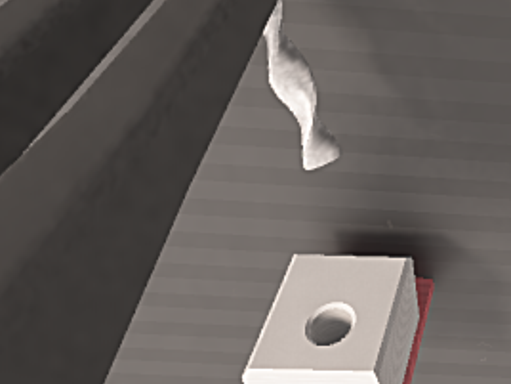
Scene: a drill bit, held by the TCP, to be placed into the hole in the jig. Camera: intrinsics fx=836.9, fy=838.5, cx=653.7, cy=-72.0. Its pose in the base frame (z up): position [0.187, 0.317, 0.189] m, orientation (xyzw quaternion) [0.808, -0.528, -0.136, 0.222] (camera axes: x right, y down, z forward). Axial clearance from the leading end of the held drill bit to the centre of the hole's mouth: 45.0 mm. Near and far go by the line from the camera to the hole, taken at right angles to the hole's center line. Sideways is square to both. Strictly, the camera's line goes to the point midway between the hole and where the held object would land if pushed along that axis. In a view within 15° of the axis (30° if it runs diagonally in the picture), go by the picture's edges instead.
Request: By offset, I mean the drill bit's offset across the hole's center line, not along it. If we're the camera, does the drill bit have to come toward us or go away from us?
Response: toward us
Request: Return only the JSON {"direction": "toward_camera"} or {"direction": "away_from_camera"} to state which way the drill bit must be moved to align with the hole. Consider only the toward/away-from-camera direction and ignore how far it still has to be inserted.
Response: {"direction": "toward_camera"}
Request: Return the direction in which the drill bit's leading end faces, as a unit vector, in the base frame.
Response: [-0.79, -0.58, 0.21]
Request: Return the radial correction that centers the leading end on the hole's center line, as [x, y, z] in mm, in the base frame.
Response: [-1.1, 3.0, 4.3]
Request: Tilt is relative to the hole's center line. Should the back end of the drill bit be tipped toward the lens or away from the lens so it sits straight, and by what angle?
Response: Toward the lens, 18°
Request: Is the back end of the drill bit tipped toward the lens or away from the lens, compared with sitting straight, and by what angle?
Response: Away from the lens, 18°
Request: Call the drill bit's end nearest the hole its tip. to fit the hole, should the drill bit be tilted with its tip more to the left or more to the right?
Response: left
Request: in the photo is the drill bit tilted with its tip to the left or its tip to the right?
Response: right
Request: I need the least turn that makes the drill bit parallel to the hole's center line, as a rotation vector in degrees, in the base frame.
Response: [4, -12, -16]
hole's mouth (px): (330, 323)
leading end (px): (324, 160)
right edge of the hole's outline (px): (351, 316)
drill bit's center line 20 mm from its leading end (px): (288, 71)
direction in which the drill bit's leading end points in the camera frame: [0.22, 0.93, 0.30]
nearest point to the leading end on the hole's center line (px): (299, 176)
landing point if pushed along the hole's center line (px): (351, 306)
